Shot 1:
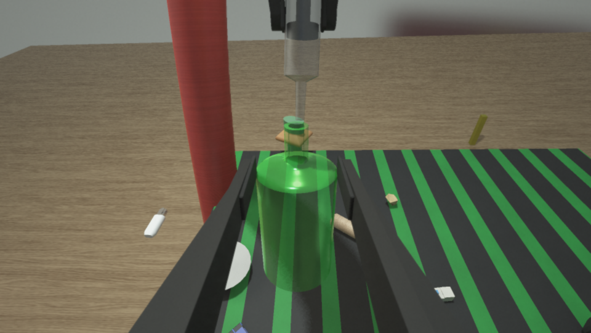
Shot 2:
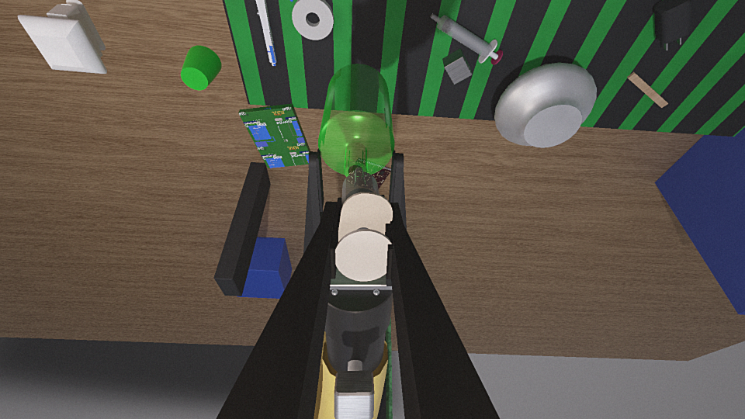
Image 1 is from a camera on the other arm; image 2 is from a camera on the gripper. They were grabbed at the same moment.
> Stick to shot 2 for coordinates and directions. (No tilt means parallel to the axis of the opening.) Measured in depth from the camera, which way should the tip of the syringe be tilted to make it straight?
Toward the camera

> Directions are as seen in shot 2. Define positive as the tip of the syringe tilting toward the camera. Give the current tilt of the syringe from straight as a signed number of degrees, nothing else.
-14

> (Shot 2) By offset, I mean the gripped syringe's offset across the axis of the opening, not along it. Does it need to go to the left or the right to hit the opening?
left

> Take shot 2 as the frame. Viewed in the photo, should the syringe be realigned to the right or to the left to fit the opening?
Left

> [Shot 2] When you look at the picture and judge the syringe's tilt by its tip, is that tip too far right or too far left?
The tip is too far left.

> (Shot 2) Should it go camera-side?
No.

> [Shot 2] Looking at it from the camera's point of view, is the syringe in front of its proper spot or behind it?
front

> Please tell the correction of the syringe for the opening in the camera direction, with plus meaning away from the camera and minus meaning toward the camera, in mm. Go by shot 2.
+1.8 mm
